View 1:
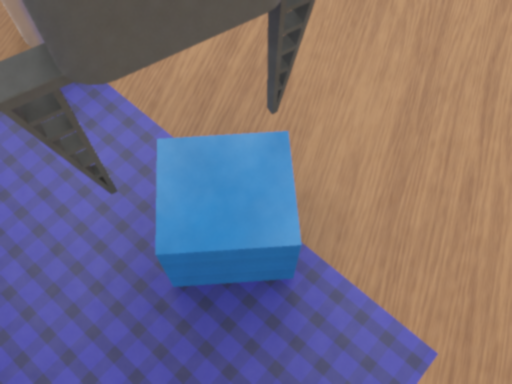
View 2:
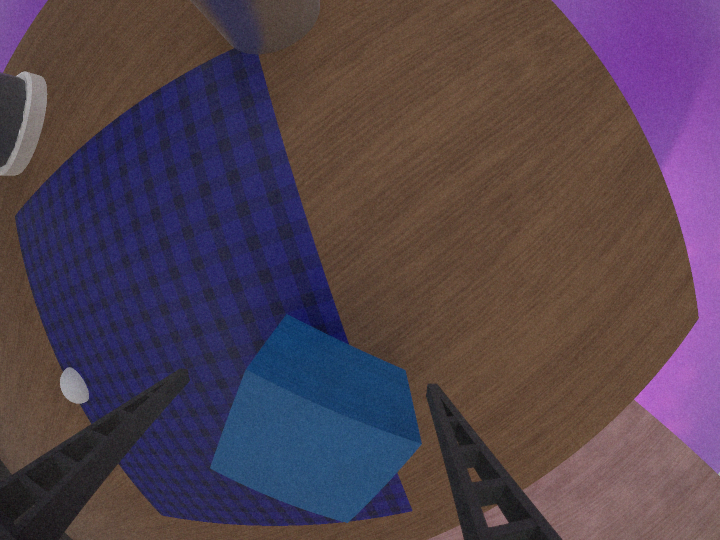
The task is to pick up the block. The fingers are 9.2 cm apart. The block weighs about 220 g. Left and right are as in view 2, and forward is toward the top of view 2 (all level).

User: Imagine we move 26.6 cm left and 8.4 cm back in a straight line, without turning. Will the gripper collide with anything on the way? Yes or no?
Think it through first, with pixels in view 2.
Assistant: Path of the gripper's tip: [298, 387] to [22, 415]
Height above the table: 5.0 cm to 5.0 cm
After 2.2 cm, a finger hits the block at [366, 424].
Answer: Yes
